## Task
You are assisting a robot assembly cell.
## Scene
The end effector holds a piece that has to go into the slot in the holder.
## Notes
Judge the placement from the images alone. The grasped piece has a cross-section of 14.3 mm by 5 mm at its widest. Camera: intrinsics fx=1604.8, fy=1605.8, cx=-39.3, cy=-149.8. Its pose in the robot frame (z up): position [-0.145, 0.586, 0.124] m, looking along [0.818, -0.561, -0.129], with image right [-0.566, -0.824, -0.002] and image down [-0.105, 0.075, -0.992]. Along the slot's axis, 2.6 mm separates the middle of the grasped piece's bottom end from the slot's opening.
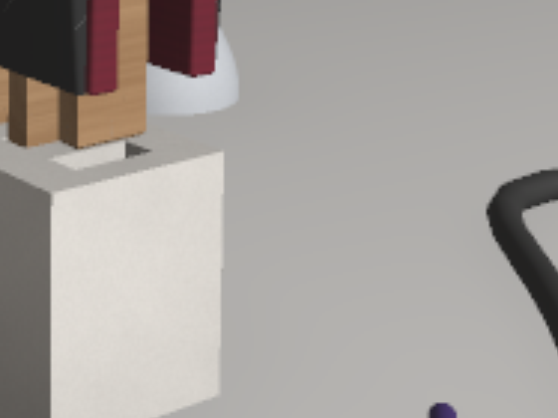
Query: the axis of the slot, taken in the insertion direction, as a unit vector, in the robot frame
[0.00, 0.00, -1.00]
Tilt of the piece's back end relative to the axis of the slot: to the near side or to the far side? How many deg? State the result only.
0°
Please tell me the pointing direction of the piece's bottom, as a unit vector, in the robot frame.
[0.00, 0.00, -1.00]
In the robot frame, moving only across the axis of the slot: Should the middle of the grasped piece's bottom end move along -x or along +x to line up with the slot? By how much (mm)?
0 mm
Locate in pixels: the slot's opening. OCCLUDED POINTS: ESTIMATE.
(101, 155)
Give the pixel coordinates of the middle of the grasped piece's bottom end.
(102, 139)
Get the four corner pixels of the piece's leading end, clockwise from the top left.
(63, 143), (125, 129), (140, 135), (78, 149)
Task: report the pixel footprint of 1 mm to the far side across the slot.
2.0
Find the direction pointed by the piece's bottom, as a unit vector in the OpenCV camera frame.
[0.01, 0.99, 0.13]
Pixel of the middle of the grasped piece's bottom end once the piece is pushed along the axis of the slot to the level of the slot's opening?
(102, 154)
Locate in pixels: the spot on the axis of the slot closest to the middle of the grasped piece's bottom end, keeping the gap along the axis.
(101, 139)
